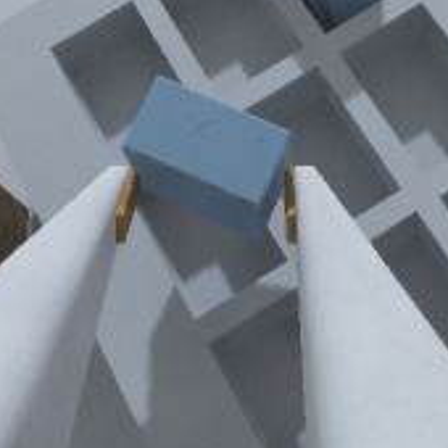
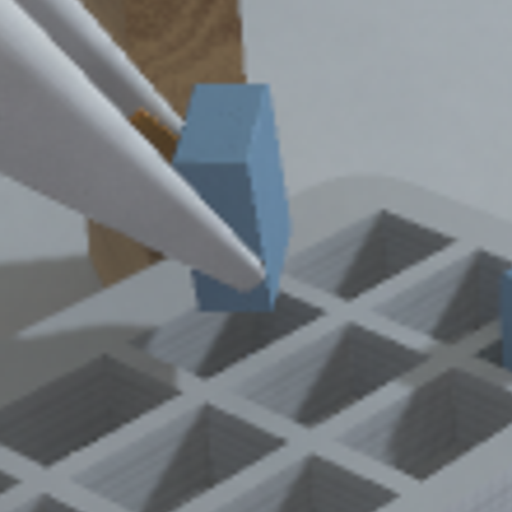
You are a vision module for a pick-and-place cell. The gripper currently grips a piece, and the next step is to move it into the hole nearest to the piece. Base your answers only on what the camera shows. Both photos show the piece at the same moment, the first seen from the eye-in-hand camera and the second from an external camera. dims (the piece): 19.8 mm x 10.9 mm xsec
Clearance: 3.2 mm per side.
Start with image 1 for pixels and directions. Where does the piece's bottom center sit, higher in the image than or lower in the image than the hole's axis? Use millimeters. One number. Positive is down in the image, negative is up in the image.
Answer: -2.5
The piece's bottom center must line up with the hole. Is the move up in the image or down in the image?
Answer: Down
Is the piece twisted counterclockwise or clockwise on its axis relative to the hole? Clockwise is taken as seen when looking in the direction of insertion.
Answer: Counterclockwise
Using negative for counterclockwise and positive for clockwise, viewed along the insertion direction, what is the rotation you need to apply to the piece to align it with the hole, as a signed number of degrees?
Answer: +35.7°
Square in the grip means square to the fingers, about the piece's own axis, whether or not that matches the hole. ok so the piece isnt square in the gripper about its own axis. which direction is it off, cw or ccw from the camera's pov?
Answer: cw
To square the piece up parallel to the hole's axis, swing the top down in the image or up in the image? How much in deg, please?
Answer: 5.8 deg up
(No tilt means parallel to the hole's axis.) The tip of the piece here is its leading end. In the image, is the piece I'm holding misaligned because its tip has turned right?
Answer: No
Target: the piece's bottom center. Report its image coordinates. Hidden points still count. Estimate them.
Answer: [215, 183]
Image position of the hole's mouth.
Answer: [202, 221]
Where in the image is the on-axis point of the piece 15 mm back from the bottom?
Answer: [211, 161]
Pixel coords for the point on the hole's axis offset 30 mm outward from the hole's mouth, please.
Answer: [158, 162]
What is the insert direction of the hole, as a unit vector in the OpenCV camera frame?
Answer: [0.16, 0.47, 0.87]
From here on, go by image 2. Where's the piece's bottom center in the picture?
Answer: [246, 271]
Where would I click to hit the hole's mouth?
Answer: [228, 327]
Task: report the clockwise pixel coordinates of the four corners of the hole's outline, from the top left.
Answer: [125, 342], [250, 277], [329, 312], [206, 380]
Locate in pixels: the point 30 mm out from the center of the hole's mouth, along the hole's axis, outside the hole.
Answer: [213, 152]
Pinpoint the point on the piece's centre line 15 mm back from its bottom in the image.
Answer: [232, 192]
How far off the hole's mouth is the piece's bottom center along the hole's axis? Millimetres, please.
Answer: 11.7 mm
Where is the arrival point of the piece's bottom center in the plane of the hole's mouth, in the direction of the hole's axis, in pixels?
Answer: [251, 338]
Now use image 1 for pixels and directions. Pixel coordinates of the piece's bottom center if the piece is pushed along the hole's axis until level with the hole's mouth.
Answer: [229, 205]
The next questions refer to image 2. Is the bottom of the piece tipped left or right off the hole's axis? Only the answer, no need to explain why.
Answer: Right
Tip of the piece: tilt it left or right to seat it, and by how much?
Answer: Left by 3.9°
